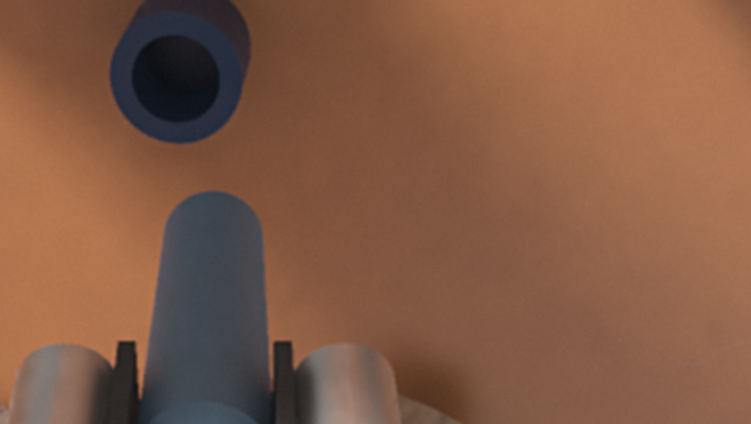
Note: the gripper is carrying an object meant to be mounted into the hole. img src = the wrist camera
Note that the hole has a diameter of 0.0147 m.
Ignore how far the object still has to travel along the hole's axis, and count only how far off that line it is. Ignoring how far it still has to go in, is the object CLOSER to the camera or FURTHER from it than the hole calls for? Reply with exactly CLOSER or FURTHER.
FURTHER
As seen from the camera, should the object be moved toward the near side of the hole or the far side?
near
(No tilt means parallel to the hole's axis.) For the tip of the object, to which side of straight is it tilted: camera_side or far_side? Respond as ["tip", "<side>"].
["tip", "far_side"]
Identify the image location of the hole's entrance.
[175, 79]
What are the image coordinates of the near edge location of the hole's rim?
[188, 37]
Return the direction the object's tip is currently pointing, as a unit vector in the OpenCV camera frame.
[0.00, -0.48, 0.88]
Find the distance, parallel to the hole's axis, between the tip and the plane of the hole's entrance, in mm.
38.2 mm
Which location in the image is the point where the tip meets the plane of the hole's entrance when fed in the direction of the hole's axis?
[236, 140]
